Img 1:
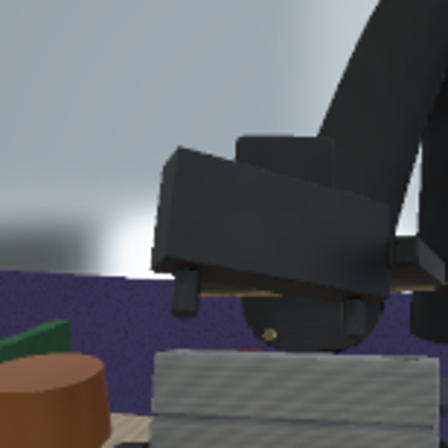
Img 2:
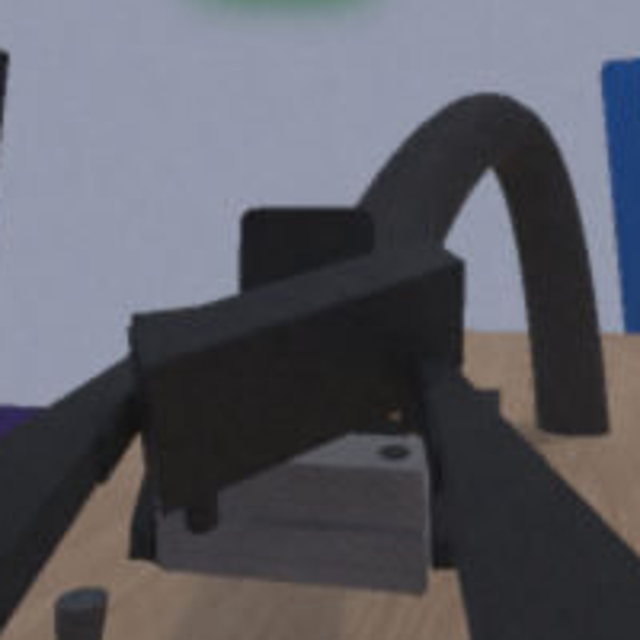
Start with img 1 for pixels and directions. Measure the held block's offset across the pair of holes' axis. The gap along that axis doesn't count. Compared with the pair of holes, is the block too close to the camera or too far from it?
Too far
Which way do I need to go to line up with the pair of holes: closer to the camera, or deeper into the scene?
Closer to the camera.
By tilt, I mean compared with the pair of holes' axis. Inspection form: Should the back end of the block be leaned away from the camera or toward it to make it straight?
The back end should be leaned 15° toward the camera.
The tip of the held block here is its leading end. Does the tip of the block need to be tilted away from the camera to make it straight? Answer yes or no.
yes
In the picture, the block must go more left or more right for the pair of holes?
More right
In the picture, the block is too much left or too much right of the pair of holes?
Too much left
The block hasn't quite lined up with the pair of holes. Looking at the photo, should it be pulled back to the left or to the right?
It should be pulled back to the right.
